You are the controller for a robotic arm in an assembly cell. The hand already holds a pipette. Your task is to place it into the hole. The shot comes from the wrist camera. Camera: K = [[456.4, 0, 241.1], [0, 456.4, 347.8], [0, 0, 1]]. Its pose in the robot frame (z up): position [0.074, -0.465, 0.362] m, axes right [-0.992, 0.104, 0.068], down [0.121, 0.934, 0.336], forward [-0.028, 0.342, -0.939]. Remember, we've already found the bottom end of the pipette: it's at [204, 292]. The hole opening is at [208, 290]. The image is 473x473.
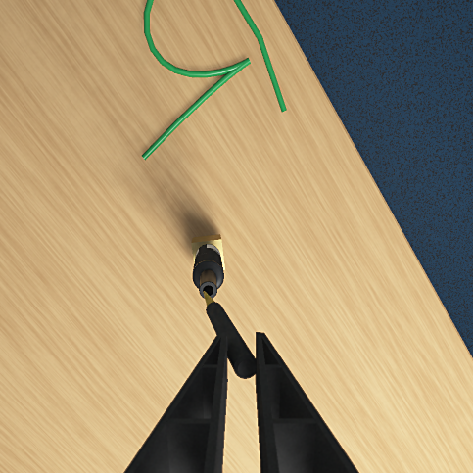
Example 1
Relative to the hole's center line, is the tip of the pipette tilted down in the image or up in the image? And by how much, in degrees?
0.5° down
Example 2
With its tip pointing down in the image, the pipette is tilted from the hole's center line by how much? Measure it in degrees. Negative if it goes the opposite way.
0.5
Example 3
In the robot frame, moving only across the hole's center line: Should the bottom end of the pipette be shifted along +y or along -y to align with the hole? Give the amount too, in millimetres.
4 mm +y
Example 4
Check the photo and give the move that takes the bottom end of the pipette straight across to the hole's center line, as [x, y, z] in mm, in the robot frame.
[-1.5, 4.3, 0.0]
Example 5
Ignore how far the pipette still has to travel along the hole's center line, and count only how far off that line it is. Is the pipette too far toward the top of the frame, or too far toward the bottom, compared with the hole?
Too far toward the top
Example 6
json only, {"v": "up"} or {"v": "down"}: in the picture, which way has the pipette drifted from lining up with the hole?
{"v": "up"}
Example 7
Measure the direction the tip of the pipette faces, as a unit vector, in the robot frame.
[0.13, 0.00, -0.99]
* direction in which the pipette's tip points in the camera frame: [-0.19, -0.32, 0.93]
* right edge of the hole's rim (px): [213, 290]
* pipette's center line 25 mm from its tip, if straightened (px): [203, 304]
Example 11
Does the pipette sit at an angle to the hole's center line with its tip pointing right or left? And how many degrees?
7.2° left
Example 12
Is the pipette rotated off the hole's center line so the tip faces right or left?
left
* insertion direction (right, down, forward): [-0.07, -0.34, 0.94]
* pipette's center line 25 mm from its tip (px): [210, 303]
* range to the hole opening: 25.7 cm
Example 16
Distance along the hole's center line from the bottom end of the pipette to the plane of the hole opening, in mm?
Can't tell exactly from nearly end-on: about 19 to 45 mm. A look from the side would help.
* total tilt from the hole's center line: 7.2°
